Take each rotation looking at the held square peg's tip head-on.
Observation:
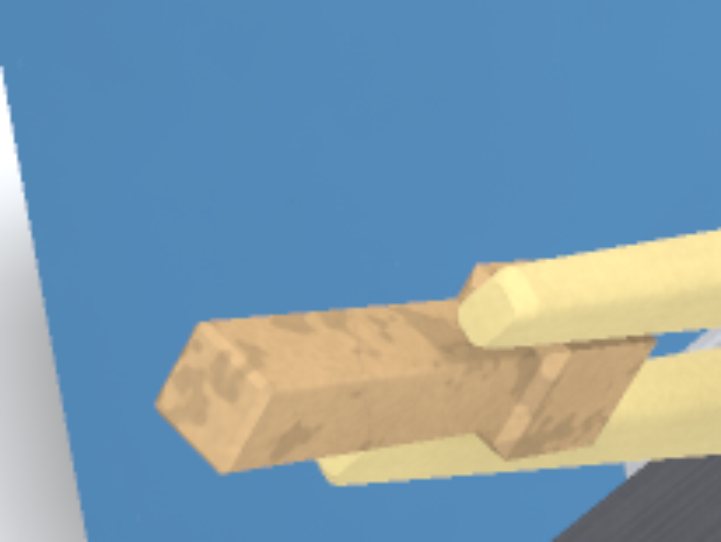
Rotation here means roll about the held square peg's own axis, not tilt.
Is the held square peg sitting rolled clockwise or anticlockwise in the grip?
Anticlockwise
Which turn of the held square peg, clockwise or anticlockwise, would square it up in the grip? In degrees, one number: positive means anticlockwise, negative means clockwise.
-17
